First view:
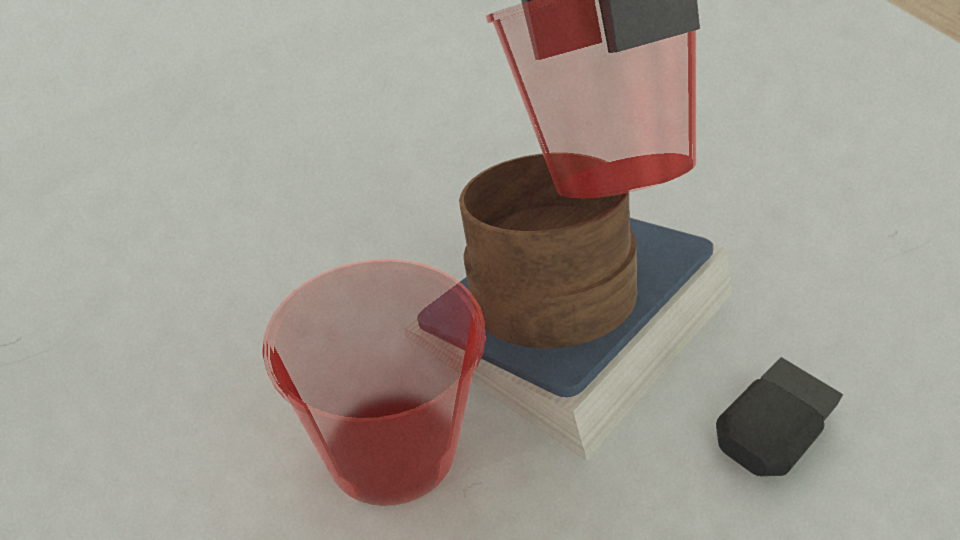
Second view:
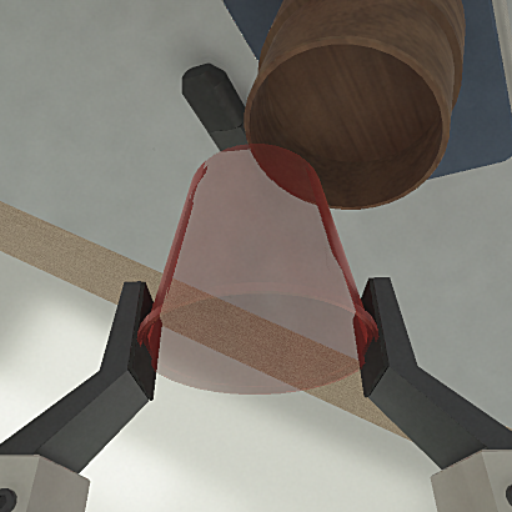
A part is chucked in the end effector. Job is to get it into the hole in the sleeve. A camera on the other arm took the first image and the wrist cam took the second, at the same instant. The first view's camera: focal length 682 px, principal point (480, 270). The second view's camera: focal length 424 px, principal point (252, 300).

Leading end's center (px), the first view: (624, 175)
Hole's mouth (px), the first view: (542, 189)
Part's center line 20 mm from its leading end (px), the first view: (612, 109)
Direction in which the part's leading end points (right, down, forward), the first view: [0.25, 0.92, 0.31]
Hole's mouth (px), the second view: (339, 140)
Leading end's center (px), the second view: (255, 198)
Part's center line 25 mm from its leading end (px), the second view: (256, 261)
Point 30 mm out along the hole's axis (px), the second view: (318, 221)
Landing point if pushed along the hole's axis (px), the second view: (263, 177)
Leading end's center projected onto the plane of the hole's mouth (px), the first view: (625, 203)
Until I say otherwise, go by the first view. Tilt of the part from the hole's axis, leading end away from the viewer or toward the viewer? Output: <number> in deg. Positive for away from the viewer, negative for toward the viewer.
-14
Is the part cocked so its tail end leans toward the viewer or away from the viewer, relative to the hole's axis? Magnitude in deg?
Away, 14 deg
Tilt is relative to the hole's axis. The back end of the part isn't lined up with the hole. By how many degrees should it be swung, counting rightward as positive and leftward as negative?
+8°
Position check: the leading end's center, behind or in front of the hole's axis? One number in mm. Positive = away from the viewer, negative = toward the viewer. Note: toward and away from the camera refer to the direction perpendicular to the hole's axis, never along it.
-13.9
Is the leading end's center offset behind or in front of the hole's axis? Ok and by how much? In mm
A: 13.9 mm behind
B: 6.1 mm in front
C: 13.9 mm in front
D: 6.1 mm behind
C
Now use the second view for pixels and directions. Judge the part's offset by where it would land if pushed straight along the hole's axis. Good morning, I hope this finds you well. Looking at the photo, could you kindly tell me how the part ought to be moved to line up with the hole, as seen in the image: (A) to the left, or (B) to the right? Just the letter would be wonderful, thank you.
B
